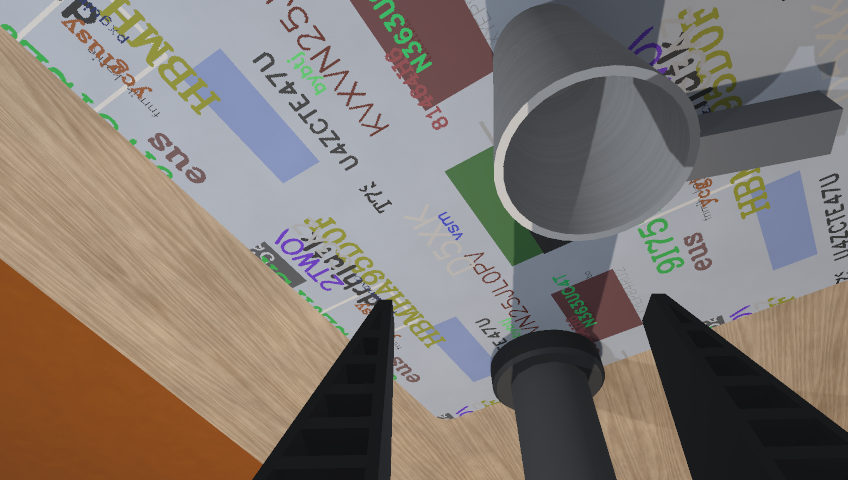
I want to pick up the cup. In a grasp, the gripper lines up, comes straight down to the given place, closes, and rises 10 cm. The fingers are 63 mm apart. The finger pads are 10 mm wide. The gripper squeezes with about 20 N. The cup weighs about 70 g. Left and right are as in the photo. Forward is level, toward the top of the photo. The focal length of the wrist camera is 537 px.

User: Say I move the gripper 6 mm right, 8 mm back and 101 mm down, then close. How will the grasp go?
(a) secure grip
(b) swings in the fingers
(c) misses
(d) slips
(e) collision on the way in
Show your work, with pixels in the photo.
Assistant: Open fingertips: [417, 140] and [573, 136]
Their height above the table: 83 mm
Way in: clear.
The fingers overlap it by 23 mm from their tips.
Width at the pads: 6 mm
Once gripped, the pads press on it about 10° from head-on.
Weight: about 70 g
Center of mass: [563, 98], 34 mm horizontally from the middle of where it's gripped
The pads can hold that.
Answer: a

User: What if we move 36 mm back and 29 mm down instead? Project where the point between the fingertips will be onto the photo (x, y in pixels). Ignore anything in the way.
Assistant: [494, 320]
